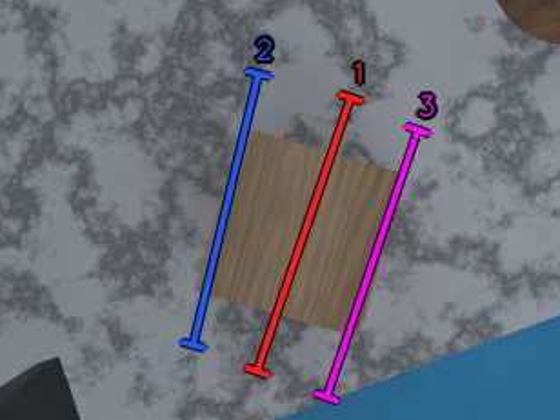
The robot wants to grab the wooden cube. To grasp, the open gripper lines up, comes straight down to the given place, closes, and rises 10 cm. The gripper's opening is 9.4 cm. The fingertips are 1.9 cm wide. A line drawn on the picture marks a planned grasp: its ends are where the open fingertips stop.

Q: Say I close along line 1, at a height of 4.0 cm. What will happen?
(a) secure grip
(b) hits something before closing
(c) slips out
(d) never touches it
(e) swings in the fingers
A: a
